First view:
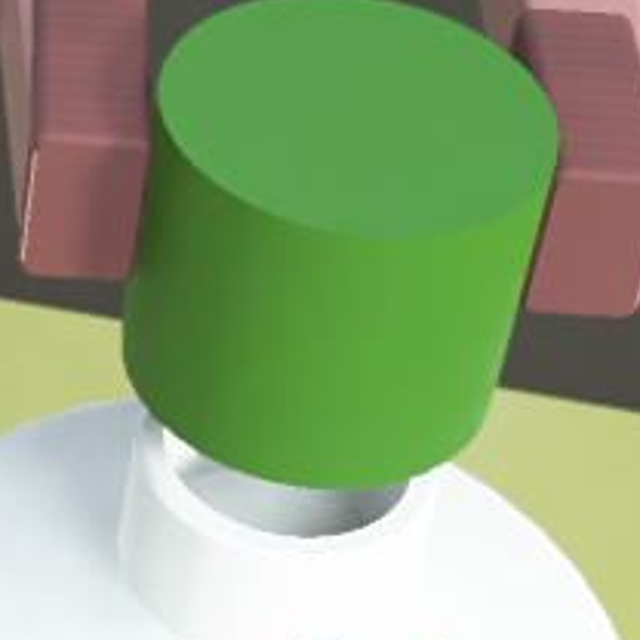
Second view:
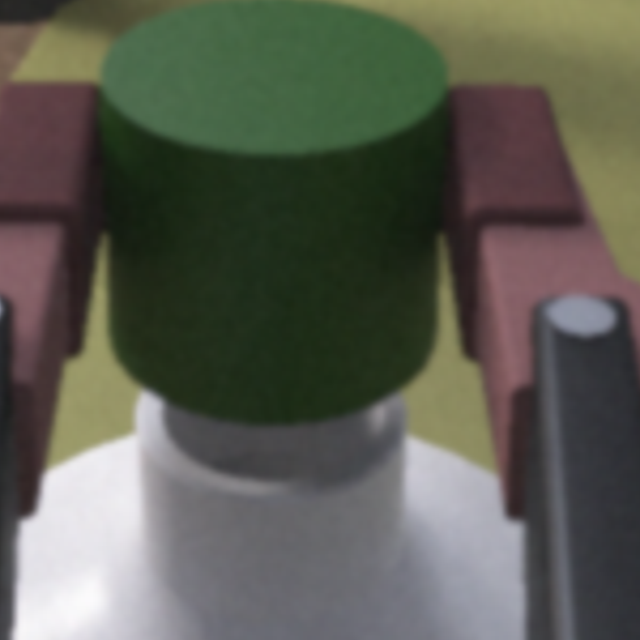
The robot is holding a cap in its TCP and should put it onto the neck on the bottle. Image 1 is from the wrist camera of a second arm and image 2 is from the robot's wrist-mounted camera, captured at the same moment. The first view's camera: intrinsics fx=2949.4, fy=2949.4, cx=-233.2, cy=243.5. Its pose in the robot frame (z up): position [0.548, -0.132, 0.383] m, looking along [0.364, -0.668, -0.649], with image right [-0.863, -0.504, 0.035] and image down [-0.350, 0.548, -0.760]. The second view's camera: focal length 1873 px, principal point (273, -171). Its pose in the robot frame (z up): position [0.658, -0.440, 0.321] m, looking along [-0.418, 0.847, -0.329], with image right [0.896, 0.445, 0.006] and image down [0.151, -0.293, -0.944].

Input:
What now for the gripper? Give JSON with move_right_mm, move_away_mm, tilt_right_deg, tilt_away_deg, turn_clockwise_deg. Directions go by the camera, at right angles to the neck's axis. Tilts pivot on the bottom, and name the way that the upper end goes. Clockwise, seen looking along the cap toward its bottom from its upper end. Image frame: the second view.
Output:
{"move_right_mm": 0.0, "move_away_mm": 0.5, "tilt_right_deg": 0, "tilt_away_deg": 0, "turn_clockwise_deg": 0}
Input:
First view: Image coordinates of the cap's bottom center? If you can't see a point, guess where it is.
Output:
(304, 361)
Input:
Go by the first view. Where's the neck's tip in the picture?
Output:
(287, 448)
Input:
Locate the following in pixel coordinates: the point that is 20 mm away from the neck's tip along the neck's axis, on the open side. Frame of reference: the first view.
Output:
(325, 266)
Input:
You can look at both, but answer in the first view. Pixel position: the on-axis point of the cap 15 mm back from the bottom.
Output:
(334, 219)
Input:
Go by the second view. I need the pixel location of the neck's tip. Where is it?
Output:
(272, 408)
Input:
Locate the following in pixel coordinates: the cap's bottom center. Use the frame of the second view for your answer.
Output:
(272, 325)
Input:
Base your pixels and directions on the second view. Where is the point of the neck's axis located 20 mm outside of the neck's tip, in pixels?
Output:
(273, 220)
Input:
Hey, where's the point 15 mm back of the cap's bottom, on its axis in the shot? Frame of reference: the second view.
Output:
(273, 179)
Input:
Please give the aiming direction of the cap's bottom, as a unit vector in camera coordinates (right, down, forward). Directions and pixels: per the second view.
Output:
[-0.01, 0.94, 0.33]
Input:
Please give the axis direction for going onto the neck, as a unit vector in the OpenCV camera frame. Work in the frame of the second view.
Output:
[-0.01, 0.94, 0.33]
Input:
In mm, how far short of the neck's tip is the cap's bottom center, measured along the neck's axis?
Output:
9.4 mm
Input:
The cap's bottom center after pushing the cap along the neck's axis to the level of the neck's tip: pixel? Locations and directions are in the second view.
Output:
(272, 412)
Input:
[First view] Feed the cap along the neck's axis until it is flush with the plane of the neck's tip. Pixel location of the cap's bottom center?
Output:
(287, 444)
